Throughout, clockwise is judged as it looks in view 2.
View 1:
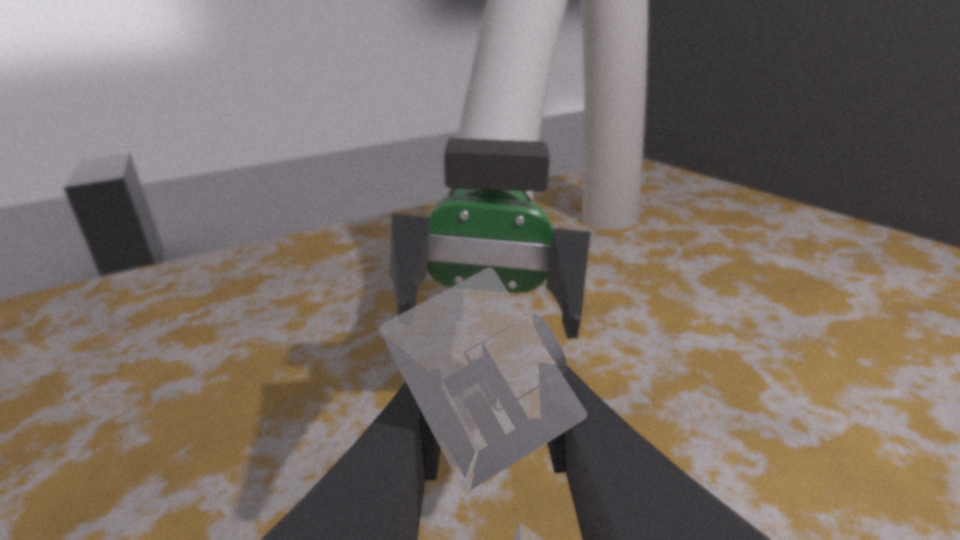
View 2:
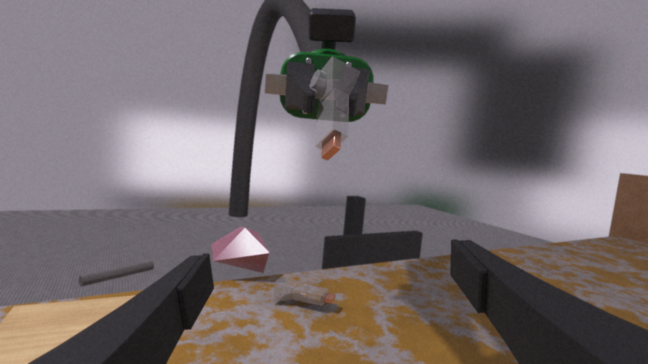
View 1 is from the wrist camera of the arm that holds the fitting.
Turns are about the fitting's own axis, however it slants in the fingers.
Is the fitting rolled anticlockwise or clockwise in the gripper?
clockwise

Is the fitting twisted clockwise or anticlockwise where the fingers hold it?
clockwise

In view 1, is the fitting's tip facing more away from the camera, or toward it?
away
